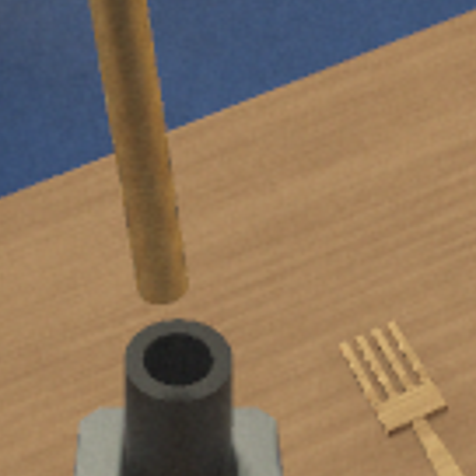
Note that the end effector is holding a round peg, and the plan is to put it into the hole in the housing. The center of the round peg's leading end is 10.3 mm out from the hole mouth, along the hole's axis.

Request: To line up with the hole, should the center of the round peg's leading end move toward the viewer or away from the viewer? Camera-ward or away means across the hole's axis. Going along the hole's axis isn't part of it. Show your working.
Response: Tip at [163, 286], hole at [178, 358]
Gap along the axis ≈ 10.3 mm
Pushed straight in, it lands at [163, 378]
Its miss has a component of 19.9 px toward the viewer
Scale that way ≈ 8.39 px/mm
Offset = 19.9 / 8.39 = 2.4 mm
Answer: away
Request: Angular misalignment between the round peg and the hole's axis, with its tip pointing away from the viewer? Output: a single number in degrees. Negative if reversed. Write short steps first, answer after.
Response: Tip at [163, 286]
20 mm back along its center line: [132, 89]
If it were straight, that would be at [162, 86]
The difference has a component of 0.9 px toward the viewer
At about 6.79 px/mm, that's 0.9 / 6.79 = 0.1 mm
Its tail end leans asin(0.1 / 20) = 0° that way
Answer: 0
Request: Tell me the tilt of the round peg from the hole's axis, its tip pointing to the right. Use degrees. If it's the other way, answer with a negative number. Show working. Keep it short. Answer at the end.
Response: Tip at [163, 286]
20 mm back along its center line: [132, 89]
If it were straight, that would be at [162, 86]
The difference has a component of 30.1 px to the left
At about 12.42 px/mm, that's 30.1 / 12.42 = 2.4 mm
Its tail end leans asin(2.4 / 20) = 7° that way, so its tip points to the right
Answer: 7
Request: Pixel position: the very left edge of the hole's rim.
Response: [144, 358]
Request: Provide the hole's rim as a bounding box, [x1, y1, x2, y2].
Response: [144, 333, 212, 384]
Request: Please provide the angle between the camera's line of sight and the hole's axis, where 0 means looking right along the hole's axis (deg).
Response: 46
